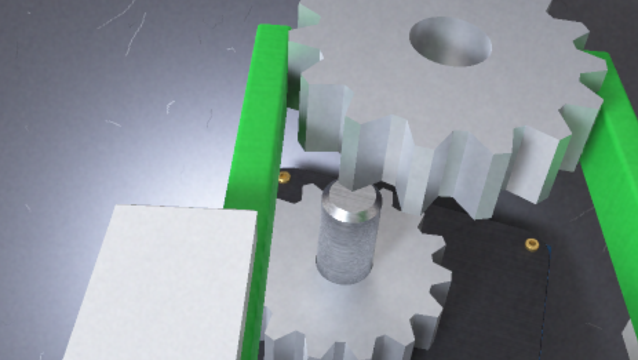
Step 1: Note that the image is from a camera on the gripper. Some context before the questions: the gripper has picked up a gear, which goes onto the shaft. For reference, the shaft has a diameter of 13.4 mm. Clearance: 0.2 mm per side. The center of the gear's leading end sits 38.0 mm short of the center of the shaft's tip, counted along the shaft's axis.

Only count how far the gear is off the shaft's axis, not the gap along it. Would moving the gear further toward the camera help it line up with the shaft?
No
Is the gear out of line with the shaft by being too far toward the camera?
Yes
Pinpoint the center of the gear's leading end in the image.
[437, 104]
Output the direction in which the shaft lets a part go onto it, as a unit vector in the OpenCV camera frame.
[-0.14, 0.76, 0.63]
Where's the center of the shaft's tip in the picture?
[352, 194]
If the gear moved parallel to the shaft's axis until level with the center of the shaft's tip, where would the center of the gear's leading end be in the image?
[408, 241]
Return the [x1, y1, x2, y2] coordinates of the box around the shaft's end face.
[329, 177, 376, 212]
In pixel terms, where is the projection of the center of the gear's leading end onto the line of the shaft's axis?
[370, 56]
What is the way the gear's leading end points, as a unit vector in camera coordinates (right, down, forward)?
[-0.14, 0.76, 0.63]
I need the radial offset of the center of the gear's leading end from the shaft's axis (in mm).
17.0 mm
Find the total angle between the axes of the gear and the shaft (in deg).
0°
